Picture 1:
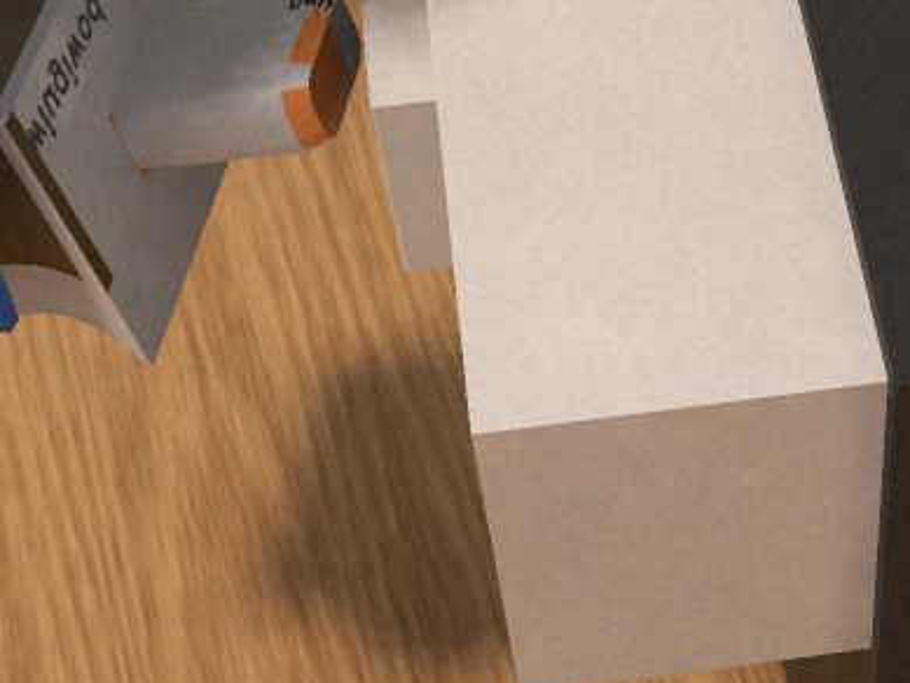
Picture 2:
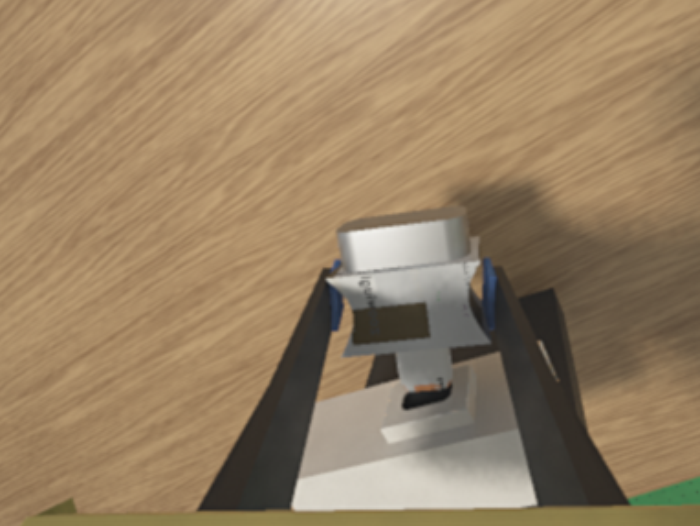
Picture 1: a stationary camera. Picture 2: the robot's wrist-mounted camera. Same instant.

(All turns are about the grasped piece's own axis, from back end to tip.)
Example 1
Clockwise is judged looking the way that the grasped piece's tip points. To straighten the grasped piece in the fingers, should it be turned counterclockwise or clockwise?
counterclockwise

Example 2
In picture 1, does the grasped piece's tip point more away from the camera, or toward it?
toward
